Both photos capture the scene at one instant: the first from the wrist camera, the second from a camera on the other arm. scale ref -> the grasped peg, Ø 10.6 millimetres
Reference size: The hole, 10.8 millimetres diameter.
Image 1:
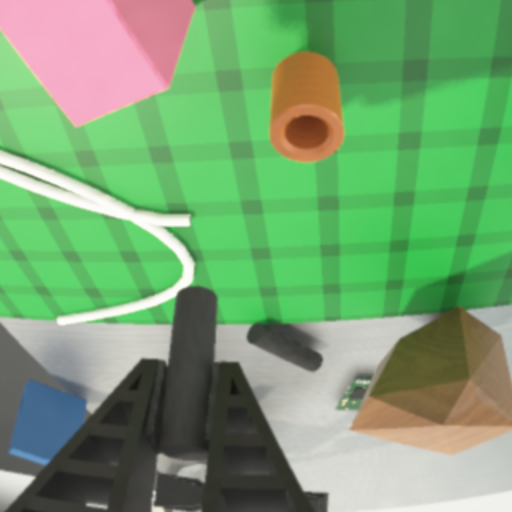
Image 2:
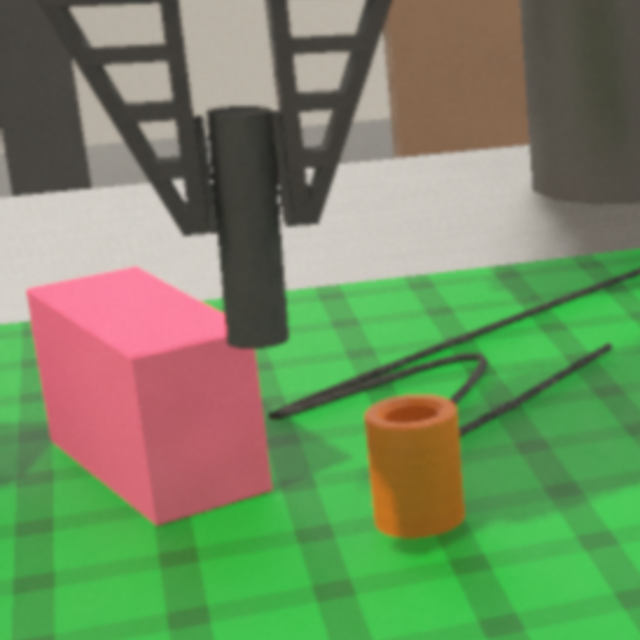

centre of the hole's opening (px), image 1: (306, 135)
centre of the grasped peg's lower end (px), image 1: (196, 298)
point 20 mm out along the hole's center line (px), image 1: (308, 195)
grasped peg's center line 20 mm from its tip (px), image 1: (190, 369)
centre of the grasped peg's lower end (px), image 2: (258, 340)
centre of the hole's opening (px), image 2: (410, 410)
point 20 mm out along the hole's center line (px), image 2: (402, 316)
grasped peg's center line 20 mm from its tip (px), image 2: (249, 229)
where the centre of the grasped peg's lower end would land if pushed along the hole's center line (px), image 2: (276, 485)
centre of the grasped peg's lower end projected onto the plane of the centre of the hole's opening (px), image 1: (208, 214)
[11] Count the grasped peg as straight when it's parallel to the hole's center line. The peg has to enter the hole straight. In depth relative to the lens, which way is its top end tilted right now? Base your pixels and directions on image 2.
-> Away from the lens
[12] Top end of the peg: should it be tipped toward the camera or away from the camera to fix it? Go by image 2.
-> toward
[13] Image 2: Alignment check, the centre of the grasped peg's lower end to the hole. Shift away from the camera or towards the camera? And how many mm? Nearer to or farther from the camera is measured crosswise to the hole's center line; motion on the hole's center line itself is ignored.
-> 30 mm away
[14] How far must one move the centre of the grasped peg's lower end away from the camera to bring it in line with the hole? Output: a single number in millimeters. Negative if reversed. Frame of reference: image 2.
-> 30
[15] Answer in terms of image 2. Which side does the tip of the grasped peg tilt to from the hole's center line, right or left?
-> left
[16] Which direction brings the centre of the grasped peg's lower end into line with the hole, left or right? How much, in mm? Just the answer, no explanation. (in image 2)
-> 26 mm right
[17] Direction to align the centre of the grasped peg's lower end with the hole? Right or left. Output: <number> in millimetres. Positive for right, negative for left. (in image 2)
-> 26
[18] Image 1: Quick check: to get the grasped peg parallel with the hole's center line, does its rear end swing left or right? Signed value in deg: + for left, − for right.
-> 2
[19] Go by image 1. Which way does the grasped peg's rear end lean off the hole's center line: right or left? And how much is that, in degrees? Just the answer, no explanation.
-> 2° right
